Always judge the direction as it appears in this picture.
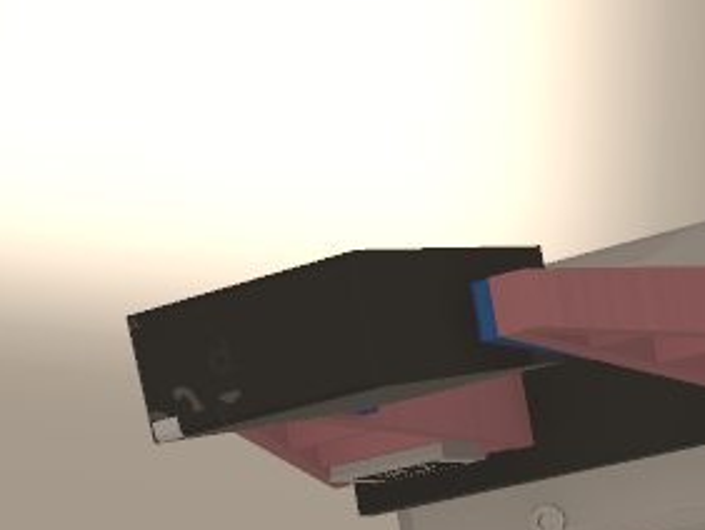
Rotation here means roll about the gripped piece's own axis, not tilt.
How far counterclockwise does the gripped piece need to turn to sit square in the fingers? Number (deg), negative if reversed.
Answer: 0
